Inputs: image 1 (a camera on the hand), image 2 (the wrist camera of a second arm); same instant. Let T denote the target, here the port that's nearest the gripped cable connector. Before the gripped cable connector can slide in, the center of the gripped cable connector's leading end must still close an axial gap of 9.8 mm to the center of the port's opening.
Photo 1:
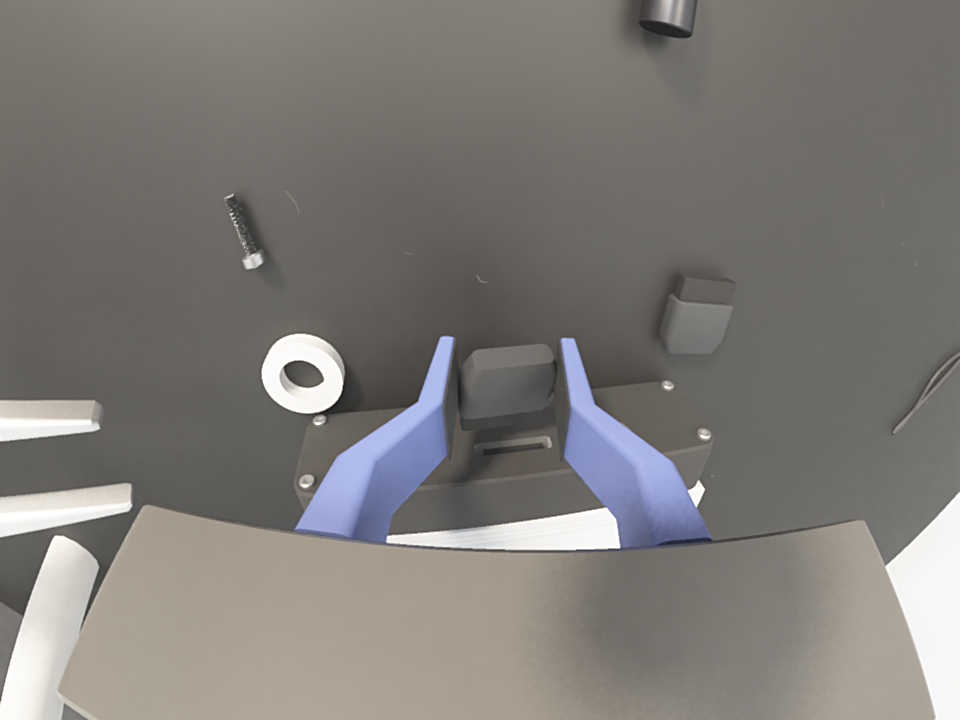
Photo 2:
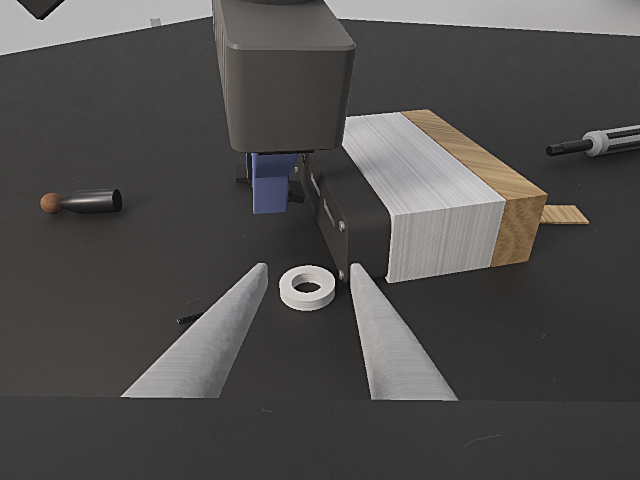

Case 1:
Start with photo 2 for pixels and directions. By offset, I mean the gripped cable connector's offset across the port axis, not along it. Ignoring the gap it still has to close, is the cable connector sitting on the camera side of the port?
Yes

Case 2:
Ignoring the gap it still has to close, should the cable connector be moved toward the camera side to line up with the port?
No
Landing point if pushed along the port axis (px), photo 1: (498, 441)

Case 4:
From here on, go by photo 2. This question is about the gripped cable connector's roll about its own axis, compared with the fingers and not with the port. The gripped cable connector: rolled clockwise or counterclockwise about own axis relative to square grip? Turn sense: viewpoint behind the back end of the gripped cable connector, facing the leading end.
Counterclockwise

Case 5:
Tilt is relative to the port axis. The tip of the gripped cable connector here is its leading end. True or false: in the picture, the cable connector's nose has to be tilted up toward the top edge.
True

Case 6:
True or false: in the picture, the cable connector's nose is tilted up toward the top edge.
False
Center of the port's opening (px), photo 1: (513, 445)
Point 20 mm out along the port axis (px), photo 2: (284, 186)
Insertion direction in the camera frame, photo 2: [0.98, -0.14, 0.17]

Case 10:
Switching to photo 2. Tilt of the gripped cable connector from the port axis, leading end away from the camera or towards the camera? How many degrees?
3° away

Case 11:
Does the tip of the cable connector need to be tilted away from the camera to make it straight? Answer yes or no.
no
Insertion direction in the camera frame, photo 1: [0.02, 0.84, 0.54]
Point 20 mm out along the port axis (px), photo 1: (515, 398)
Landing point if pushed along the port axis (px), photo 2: (316, 190)
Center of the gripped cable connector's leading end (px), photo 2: (301, 192)
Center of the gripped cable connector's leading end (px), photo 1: (498, 419)

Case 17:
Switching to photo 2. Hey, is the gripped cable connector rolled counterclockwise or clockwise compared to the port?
Counterclockwise

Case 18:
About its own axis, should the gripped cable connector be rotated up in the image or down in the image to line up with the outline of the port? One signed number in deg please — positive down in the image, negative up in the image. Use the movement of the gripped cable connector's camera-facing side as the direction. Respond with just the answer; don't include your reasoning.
6
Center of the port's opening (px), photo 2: (315, 183)
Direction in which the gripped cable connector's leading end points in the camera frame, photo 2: [0.96, 0.14, 0.25]
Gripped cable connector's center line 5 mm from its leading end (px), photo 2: (293, 190)

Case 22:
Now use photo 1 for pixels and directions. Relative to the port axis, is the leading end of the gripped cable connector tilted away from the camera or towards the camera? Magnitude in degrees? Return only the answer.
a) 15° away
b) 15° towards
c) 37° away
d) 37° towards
a

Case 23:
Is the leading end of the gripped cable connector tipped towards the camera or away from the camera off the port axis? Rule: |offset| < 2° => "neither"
Away
